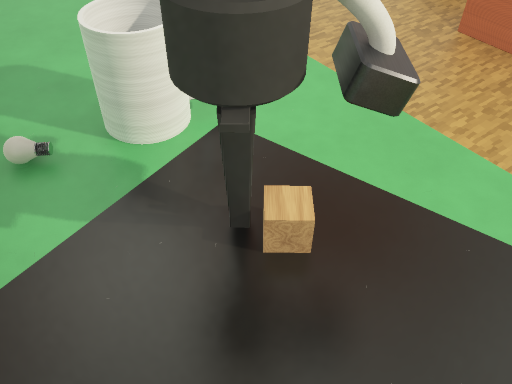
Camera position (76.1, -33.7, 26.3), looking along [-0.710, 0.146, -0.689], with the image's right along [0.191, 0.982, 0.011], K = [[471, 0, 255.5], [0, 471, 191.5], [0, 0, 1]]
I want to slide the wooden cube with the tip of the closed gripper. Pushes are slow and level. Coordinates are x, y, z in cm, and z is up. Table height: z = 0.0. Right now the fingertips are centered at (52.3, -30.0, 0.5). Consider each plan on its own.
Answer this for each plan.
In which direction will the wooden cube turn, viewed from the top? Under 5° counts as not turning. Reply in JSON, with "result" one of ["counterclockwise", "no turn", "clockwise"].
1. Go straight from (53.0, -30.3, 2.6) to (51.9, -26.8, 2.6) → {"result": "clockwise"}
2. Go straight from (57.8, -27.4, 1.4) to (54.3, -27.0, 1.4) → {"result": "no turn"}
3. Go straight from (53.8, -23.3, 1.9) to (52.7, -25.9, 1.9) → {"result": "counterclockwise"}
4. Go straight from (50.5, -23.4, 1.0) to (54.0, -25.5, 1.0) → {"result": "clockwise"}
